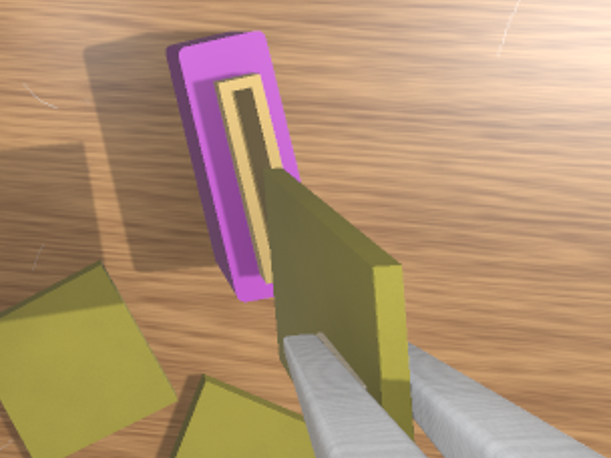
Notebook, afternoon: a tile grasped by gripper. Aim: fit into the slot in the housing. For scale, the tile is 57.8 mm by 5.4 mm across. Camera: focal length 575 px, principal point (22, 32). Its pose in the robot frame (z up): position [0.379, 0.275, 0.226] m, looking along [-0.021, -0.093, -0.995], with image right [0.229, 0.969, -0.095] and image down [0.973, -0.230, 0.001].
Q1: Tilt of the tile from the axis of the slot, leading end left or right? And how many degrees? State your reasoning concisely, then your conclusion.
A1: Leading end at (280, 264)
50 mm back along its center line: (368, 376)
If it were straight, that would be at (364, 361)
The difference has a component of 4.2 px right
At about 5.07 px/mm, that's 4.2 / 5.07 = 0.8 mm
Its rear end leans asin(0.8 / 50) = 1° that way, so its leading end points left
Answer: Left, 1 deg

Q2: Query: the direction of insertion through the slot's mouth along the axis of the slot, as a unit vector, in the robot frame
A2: [0.00, 0.00, -1.00]

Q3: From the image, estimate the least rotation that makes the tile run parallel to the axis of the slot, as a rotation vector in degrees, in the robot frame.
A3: [0, -4, 0]

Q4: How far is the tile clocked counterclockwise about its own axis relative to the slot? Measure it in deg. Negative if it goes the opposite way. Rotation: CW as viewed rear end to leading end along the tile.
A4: -7

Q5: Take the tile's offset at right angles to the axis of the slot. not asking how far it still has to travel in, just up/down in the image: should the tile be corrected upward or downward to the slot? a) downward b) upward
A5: b

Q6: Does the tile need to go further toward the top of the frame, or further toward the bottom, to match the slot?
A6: Further toward the top

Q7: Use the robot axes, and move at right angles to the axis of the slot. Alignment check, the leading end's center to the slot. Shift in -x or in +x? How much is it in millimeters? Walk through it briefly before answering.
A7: Move right ≈ -0.2 mm, along [0.23, 0.97, 0.00]
Move down in the image ≈ -21.3 mm, along [0.97, -0.23, 0.00]
x: -0.2 × 0.23 + -21.3 × 0.97 = -20.7 mm
Answer: -x, 20.7 mm

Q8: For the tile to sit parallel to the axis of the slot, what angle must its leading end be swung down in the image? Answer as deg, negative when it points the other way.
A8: 4

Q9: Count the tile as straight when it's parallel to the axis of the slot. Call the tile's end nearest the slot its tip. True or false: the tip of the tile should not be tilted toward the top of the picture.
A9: True

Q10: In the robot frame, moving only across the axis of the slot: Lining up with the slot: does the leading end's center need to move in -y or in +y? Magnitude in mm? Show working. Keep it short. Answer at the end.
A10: Move right ≈ -0.2 mm, along [0.23, 0.97, 0.00]
Move down in the image ≈ -21.3 mm, along [0.97, -0.23, 0.00]
y: -0.2 × 0.97 + -21.3 × -0.23 = 4.7 mm
Answer: +y, 4.7 mm
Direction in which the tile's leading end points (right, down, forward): [0.08, -0.07, 0.99]
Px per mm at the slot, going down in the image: 3.1
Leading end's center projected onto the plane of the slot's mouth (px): (264, 245)
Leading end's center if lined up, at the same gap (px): (279, 191)
